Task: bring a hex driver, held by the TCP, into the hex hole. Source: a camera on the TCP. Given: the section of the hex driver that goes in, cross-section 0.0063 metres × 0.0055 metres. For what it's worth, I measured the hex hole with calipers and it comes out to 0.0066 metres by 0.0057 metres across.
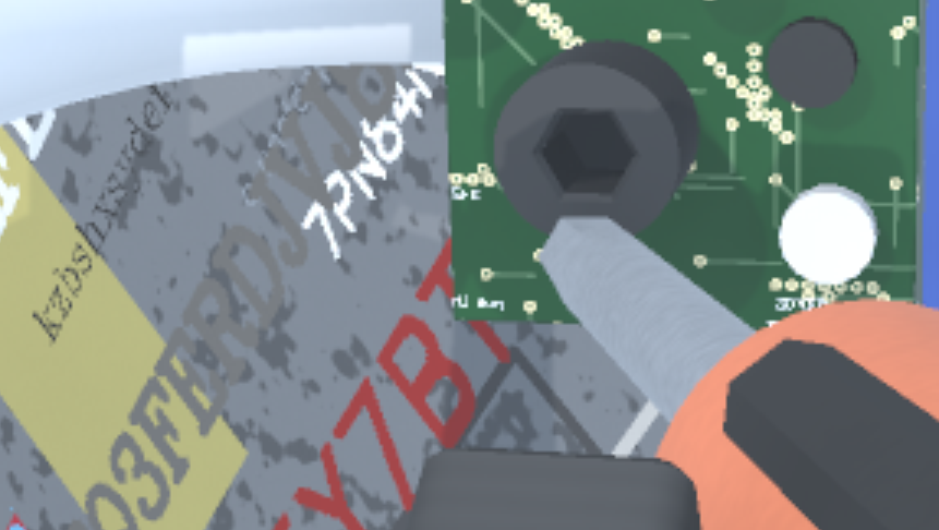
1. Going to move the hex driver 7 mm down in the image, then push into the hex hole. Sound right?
No. That move goes the wrong way. Tilt the hex driver's tail end 19.6 deg left and 7.9 deg down in the image, pivoting on its leading end. Shift the hex driver 7 mm up in the image. Then guide it straight in.
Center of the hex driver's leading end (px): [583, 255]
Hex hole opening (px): [586, 155]
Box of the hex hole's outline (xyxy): [542, 114, 630, 195]
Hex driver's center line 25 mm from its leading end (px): [638, 307]
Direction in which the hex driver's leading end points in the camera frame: [-0.29, -0.12, 0.95]
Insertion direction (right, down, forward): [0.05, -0.26, 0.96]
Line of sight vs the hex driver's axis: 10.4 deg
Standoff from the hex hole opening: 2 mm
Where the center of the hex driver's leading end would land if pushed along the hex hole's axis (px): [590, 246]
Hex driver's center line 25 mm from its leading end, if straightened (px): [496, 368]
